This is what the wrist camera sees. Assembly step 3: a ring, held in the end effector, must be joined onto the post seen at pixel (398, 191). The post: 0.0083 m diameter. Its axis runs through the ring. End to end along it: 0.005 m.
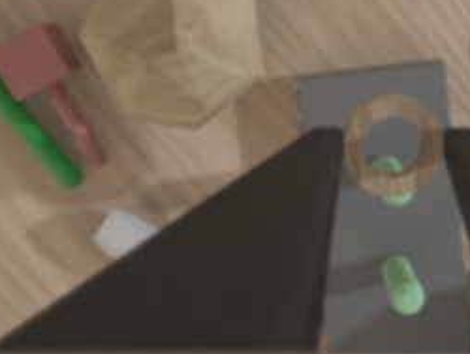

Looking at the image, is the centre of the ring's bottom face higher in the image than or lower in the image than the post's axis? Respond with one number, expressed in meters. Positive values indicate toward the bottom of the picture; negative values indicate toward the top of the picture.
-0.0131

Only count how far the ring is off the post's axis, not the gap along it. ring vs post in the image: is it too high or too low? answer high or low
high

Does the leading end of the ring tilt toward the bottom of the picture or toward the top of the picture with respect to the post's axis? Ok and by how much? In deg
up, 1°

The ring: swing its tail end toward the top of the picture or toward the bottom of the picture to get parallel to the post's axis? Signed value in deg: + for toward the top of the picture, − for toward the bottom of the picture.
1
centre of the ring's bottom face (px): [391, 143]
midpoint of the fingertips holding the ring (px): [392, 141]
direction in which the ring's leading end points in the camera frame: [-0.13, -0.12, 0.98]
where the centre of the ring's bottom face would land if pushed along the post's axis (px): [388, 140]
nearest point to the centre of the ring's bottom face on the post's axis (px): [400, 195]
